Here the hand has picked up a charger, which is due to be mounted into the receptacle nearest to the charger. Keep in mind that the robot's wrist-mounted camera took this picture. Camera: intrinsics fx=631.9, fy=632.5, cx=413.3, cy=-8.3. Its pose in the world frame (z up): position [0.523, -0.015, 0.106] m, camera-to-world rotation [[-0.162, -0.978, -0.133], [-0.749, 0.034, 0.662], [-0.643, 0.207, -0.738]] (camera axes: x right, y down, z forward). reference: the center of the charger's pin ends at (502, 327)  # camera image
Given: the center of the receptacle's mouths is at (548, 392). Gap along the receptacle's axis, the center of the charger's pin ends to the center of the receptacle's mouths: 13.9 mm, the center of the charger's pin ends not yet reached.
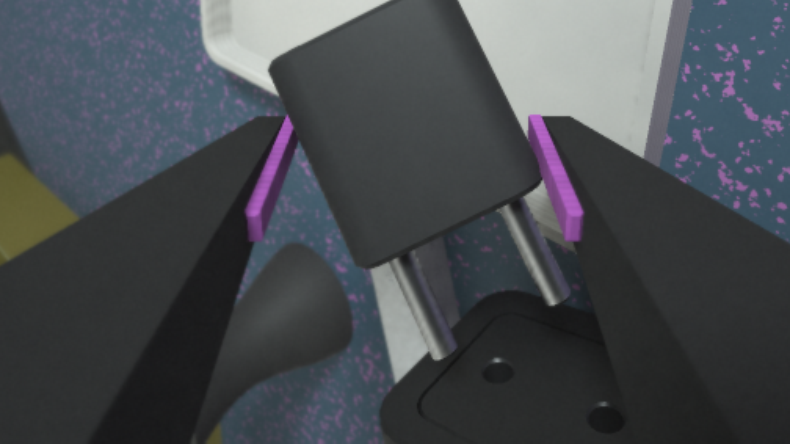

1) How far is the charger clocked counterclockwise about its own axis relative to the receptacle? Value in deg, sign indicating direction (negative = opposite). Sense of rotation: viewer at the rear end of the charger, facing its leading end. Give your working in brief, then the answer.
Across its leading end, its midline runs from (434, 360) to (571, 294)
Matched to the receptacle, that would run from (451, 331) to (562, 322)
So it's rolled about 40° counterclockwise
So: 40

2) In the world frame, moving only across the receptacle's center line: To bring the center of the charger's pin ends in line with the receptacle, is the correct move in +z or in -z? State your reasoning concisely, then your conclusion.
Move right ≈ 5.5 mm, along [0.00, -0.80, -0.60]
Move away from the camera ≈ 2.6 mm, along [0.00, 0.60, -0.80]
z: 5.5 × -0.6 + 2.6 × -0.8 = -5.4 mm
So: -z

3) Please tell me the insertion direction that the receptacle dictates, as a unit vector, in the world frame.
[-1.00, 0.00, 0.00]

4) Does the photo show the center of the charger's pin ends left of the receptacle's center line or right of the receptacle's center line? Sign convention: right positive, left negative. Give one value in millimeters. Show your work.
Leading end at (502, 327), receptacle at (548, 392)
Gap along the axis ≈ 13.9 mm
Pushed straight in, it lands at (515, 408)
Its miss has a component of 35.1 px left
Scale that way ≈ 6.44 px/mm
Offset = 35.1 / 6.44 = 5.5 mm
So: -5.5

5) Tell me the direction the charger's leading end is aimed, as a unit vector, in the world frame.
[-0.92, -0.38, 0.00]

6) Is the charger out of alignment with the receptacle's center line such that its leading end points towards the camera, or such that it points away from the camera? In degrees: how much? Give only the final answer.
towards, 14°

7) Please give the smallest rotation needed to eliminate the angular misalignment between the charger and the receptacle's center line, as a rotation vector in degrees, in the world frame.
[0, 0, -22]

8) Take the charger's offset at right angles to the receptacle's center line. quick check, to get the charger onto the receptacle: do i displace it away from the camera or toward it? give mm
away from the camera, 2.6 mm

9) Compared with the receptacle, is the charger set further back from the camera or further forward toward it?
Further forward

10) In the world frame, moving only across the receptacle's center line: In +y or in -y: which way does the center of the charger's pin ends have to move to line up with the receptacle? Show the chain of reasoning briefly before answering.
Move right ≈ 5.5 mm, along [0.00, -0.80, -0.60]
Move away from the camera ≈ 2.6 mm, along [0.00, 0.60, -0.80]
y: 5.5 × -0.8 + 2.6 × 0.6 = -2.8 mm
So: -y

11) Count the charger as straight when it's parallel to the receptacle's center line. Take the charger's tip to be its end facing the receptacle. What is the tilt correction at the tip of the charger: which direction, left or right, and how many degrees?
Left, 18°

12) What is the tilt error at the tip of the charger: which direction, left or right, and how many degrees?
Right, 18°

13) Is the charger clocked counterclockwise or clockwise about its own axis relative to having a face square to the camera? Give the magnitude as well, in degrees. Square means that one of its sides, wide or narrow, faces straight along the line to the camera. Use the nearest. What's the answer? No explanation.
clockwise, 8°
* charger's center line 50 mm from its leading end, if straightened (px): (451, 5)
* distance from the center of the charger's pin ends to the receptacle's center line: 6.0 mm
